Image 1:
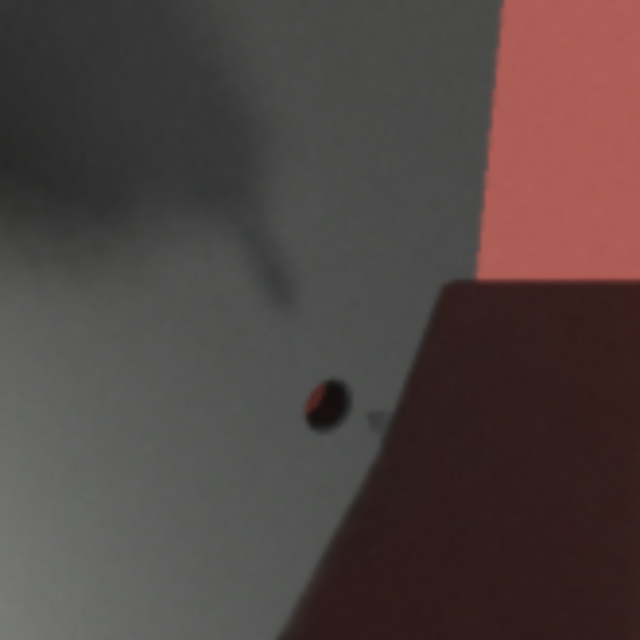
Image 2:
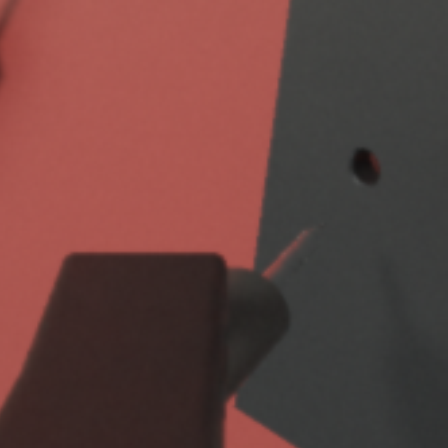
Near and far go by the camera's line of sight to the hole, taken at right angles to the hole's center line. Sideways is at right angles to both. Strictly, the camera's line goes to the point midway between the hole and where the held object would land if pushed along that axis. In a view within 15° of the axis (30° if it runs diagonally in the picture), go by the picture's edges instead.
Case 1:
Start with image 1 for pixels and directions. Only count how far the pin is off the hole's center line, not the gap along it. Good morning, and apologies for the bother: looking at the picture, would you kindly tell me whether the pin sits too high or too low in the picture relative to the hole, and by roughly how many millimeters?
Too high, by 1.0 mm
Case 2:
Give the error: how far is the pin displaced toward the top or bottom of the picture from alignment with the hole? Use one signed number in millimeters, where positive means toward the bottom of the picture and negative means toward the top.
-1.0 mm
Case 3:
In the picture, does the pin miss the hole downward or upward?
It misses upward in the picture.
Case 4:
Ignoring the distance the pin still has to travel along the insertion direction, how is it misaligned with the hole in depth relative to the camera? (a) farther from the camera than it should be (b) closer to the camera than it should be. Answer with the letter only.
b
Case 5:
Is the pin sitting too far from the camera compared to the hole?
No
